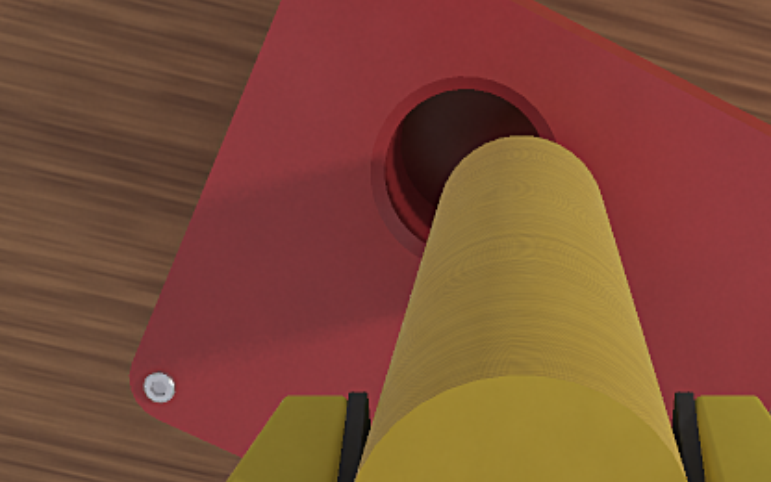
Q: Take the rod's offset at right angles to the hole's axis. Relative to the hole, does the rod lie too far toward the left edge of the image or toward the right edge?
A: It lies too far toward the right edge.
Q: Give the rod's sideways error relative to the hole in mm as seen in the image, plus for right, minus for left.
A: +8 mm
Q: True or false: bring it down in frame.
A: False
